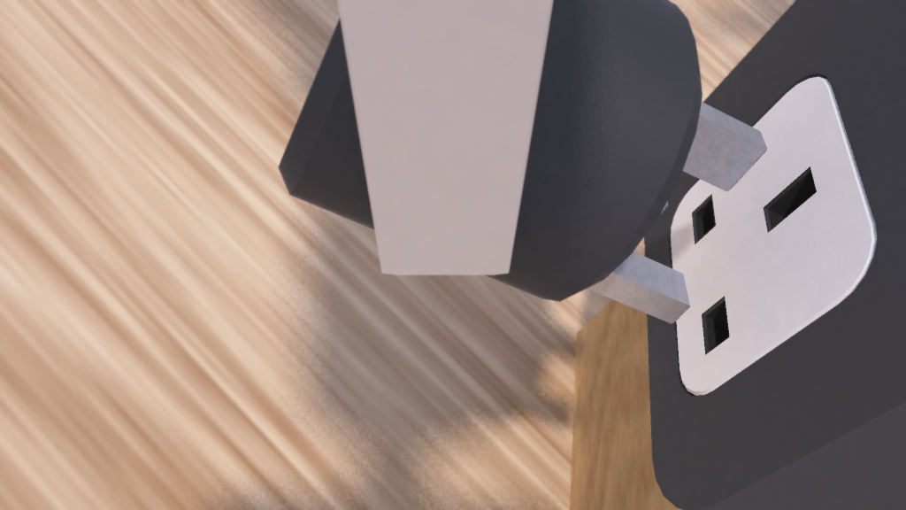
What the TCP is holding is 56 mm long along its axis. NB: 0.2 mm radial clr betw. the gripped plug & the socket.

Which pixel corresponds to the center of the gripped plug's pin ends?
[710, 202]

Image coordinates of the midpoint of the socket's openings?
[751, 232]

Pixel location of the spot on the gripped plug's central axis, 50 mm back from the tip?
[382, 48]

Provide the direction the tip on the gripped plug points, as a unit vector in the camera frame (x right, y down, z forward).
[0.90, 0.37, 0.23]

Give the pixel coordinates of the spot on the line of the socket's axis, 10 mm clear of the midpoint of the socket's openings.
[694, 204]

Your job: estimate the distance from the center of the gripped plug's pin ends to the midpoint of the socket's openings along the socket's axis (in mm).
9.1 mm

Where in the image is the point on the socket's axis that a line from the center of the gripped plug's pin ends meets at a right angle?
[699, 207]

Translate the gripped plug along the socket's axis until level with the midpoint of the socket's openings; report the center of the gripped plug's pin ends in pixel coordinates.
[763, 227]

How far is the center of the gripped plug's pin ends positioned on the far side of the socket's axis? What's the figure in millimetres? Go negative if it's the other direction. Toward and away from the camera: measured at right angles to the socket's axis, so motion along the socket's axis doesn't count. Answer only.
-2.2

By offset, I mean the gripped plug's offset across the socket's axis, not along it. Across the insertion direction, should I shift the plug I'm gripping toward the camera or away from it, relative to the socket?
I should shift it away from the camera.

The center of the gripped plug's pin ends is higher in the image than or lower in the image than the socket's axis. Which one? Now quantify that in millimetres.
higher, 1.3 mm

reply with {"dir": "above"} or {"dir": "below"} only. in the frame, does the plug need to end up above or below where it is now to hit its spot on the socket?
{"dir": "below"}

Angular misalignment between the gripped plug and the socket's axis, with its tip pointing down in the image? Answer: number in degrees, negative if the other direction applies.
-1

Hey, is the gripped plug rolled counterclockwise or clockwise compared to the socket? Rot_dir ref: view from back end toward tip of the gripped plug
counterclockwise
